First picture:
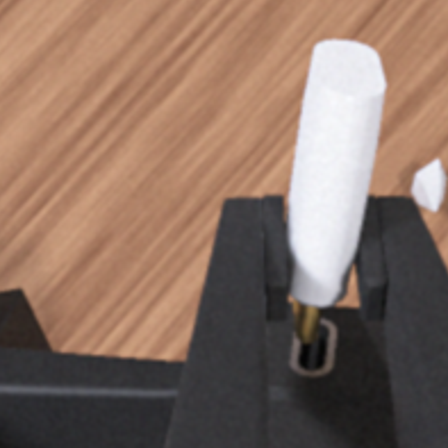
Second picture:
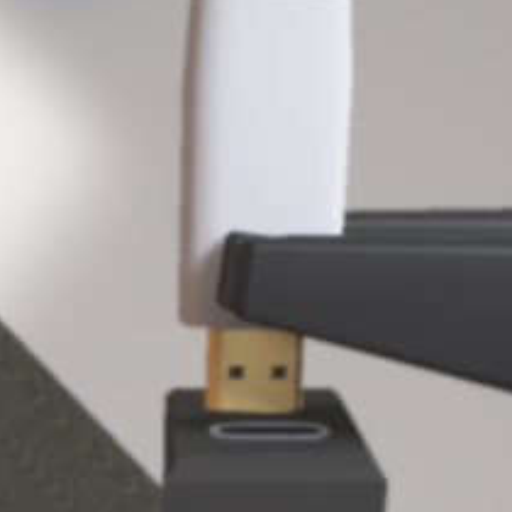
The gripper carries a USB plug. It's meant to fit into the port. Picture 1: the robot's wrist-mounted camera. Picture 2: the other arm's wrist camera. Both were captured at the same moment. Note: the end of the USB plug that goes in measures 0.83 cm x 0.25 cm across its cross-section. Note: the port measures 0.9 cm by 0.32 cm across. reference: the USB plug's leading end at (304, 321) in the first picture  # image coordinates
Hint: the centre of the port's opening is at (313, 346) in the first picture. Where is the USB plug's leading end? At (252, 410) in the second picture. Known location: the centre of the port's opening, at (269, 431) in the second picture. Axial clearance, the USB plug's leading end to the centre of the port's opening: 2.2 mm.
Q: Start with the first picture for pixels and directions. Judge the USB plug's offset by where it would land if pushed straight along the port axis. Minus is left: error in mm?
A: -1 mm
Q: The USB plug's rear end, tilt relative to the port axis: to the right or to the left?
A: Right
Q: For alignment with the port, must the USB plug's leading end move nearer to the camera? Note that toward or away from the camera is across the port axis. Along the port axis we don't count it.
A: Yes
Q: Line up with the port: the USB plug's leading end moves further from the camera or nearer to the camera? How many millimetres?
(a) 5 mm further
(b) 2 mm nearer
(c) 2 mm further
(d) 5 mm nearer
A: b
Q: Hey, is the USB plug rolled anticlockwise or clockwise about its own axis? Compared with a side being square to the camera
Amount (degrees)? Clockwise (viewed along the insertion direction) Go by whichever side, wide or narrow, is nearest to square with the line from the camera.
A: 9° anticlockwise
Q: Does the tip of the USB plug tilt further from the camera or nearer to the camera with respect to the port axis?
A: Further
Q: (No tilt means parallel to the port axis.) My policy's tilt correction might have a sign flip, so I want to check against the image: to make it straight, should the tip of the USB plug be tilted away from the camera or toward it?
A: The tip should be tilted toward the camera.
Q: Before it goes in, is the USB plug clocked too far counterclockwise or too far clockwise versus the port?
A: counterclockwise
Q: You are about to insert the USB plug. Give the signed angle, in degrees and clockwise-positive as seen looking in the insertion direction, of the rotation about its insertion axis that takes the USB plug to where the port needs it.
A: +9°
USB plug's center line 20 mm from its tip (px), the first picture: (331, 170)
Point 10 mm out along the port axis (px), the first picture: (317, 273)
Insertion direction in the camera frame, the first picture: [0.00, 0.84, 0.55]
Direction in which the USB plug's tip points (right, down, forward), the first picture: [-0.10, 0.81, 0.57]
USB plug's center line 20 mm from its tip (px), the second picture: (263, 159)
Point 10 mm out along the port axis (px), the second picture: (273, 314)
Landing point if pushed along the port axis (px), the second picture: (252, 435)
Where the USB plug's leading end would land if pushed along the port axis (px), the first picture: (304, 337)
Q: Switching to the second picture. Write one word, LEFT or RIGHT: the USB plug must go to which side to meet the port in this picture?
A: RIGHT
